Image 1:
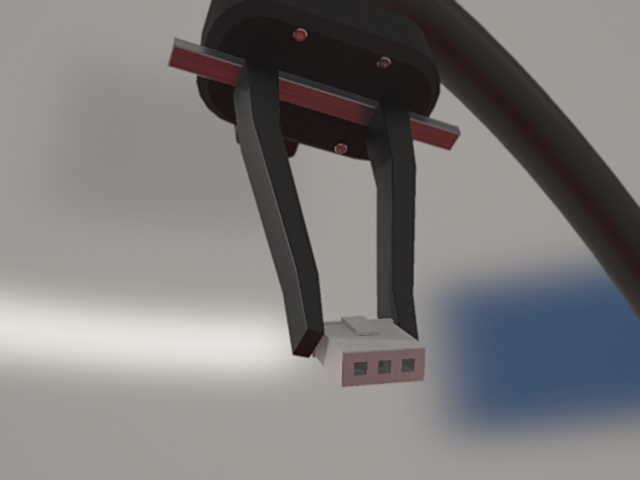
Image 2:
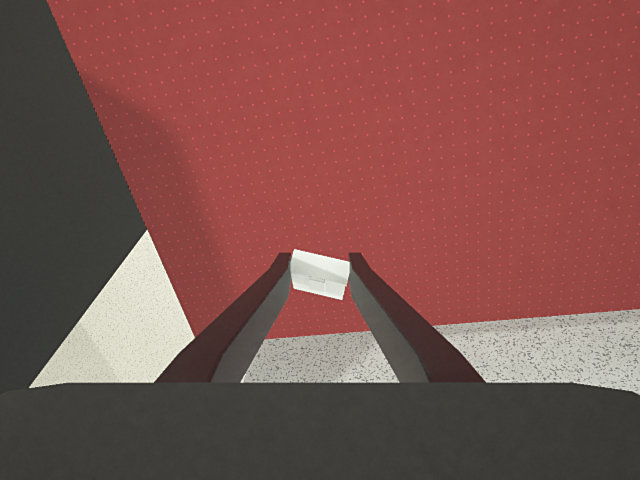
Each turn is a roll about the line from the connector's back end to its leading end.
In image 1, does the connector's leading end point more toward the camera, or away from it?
Toward
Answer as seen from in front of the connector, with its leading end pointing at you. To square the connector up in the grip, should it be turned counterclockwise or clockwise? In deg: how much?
14° clockwise
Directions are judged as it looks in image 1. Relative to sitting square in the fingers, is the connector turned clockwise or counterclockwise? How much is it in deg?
14° counterclockwise
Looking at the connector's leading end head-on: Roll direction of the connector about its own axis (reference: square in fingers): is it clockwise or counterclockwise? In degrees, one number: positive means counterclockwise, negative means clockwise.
14
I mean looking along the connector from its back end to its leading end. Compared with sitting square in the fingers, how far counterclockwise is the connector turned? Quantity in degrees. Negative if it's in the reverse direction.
-14
